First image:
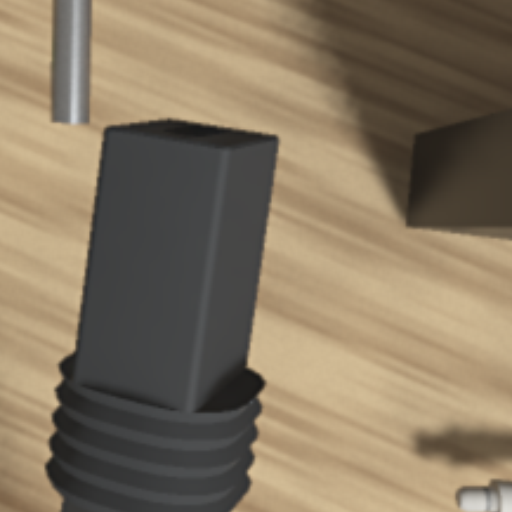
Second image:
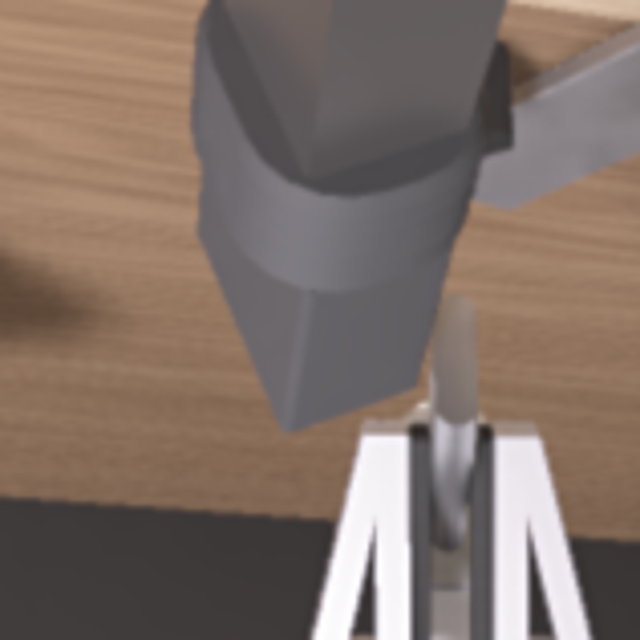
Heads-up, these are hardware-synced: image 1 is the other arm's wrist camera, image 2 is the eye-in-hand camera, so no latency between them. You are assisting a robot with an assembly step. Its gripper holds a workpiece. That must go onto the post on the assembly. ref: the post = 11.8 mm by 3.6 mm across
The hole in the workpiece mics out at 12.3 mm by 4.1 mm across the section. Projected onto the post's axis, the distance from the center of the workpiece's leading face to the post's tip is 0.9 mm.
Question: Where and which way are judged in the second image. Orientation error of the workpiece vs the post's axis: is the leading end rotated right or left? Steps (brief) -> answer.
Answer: Leading end at [304, 306]
30 mm back along its center line: [336, 115]
If it were straight, that would be at [292, 133]
The difference has a component of 43.5 px right
At about 13.69 px/mm, that's 43.5 / 13.69 = 3.2 mm
Its back end leans asin(3.2 / 30) = 6° that way, so its leading end points left
Final answer: left
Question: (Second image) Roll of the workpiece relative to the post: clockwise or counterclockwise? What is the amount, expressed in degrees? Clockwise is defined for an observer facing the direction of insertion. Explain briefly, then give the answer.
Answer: Across its leading end, its midline runs from [236, 329] to [371, 284]
Matched to the post, that would run from [231, 303] to [377, 310]
So it's rolled about 23° counterclockwise
Final answer: 23 degrees counterclockwise
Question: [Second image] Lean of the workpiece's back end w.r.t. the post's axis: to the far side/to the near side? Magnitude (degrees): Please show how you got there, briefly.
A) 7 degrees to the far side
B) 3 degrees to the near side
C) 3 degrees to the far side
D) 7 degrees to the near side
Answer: Leading end at [304, 306]
30 mm back along its center line: [336, 115]
If it were straight, that would be at [292, 133]
The difference has a component of 20.2 px to the far side
At about 12.07 px/mm, that's 20.2 / 12.07 = 1.7 mm
Its back end leans asin(1.7 / 30) = 3° that way, so its leading end points to the near side
Final answer: C
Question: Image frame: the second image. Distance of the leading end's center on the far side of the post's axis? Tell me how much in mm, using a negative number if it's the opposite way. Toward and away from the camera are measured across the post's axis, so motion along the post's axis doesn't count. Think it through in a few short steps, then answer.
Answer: The second image: leading end at [304, 306], post at [455, 358]
The first image: leading end at [196, 131], post at [69, 120]
Let g be the gap along the axis, d the offset away from the second image's camera, and s the offset to the right in the second image
s ≈ -12.6 mm
In the second image it looks 3.2 mm out along the axis: 0.39 g + 0.92 d + 0.08 s = 3.2
In the first image it looks 0.8 mm out along the axis: 1.0 g - 0.04 d = 0.8
Solving: g = 1.0 mm, d = 4.2 mm
Final answer: +4.2
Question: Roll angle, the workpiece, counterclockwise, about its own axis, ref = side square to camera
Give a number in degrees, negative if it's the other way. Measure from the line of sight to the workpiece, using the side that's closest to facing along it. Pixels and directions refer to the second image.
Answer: +31
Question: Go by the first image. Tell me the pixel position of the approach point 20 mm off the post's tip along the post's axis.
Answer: [65, 328]
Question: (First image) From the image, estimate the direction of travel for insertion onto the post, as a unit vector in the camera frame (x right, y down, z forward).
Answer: [0.02, -1.00, -0.03]
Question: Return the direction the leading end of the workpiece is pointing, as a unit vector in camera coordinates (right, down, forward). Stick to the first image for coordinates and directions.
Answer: [0.12, -0.99, -0.09]
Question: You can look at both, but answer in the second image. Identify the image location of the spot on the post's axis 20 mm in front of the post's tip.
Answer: [462, 253]
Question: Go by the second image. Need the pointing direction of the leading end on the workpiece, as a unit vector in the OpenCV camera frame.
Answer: [-0.07, 0.58, 0.81]
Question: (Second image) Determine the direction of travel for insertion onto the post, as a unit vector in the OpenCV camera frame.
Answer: [0.04, 0.54, 0.84]
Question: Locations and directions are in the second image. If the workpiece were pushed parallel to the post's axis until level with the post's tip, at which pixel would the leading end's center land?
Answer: [305, 311]
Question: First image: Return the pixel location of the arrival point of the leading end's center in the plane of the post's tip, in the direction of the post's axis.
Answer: [196, 121]
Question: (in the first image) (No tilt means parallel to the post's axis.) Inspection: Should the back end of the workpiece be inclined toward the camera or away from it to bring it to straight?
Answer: The back end should be inclined 3° toward the camera.
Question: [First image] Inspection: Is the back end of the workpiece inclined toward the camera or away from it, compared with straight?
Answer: The back end is inclined 3° away from the camera.
